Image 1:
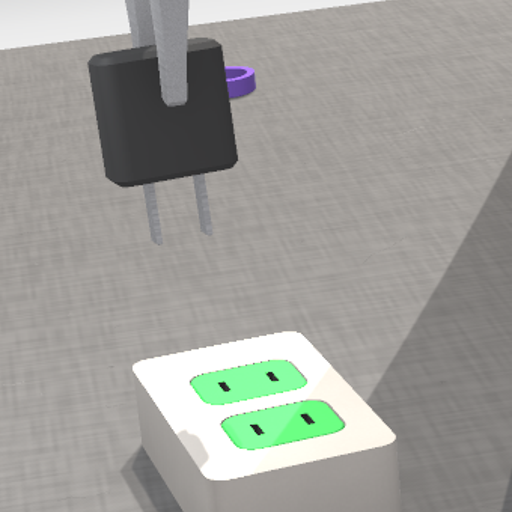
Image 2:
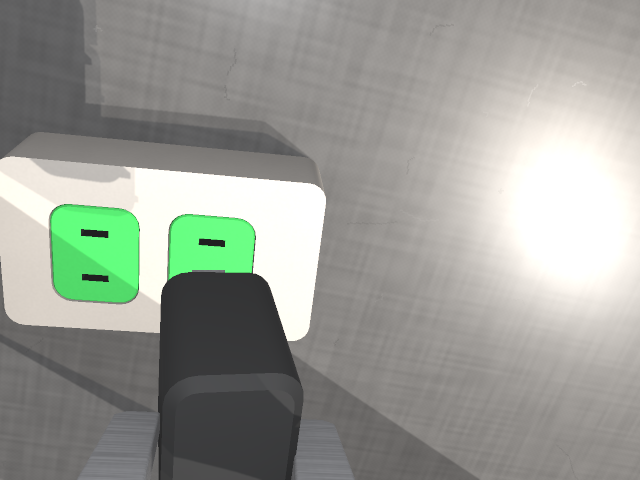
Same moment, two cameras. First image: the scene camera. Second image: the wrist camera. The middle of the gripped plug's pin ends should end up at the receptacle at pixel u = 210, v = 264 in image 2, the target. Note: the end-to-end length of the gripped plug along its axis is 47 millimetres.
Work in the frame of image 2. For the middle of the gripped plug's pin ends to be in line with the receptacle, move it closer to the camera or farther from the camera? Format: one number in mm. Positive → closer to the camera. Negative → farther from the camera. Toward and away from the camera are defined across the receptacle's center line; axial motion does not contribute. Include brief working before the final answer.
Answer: Image 2: tip at [206, 300], receptacle at [210, 264]
Image 1: tip at [182, 238], receptacle at [248, 381]
Let g be the gap along the axis, d the offset away from image 2's camera, and s the offset to the right in image 2
s ≈ 0.4 mm
In image 2 it looks 7.2 mm out along the axis: 0.45 g + 0.89 d = 7.2
In image 1 it looks 36.7 mm out along the axis: 0.92 g + 0.06 d + 0.38 s = 36.7
Solving: g = 40.5 mm, d = -12.4 mm
=> -12.4

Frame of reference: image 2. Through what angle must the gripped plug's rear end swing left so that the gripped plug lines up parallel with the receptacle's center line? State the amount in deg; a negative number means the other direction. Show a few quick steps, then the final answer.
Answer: Tip at [206, 300]
30 mm back along its center line: [219, 395]
If it were straight, that would be at [190, 396]
The difference has a component of 28.3 px right
At about 6.42 px/mm, that's 28.3 / 6.42 = 4.4 mm
Its rear end leans asin(4.4 / 30) = 8° that way, so its tip points left
=> 8
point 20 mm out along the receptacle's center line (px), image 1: [240, 308]
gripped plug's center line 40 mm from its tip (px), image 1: [157, 77]
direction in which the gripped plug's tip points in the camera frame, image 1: [0.14, 0.97, 0.22]
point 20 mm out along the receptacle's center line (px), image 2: [204, 302]
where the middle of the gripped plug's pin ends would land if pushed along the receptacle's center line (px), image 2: [219, 221]
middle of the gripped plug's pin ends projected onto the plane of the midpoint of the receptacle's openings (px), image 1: [199, 389]

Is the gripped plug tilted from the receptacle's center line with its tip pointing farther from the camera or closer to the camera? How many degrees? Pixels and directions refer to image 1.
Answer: closer, 8°

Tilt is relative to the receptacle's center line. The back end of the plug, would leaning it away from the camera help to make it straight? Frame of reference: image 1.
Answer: No
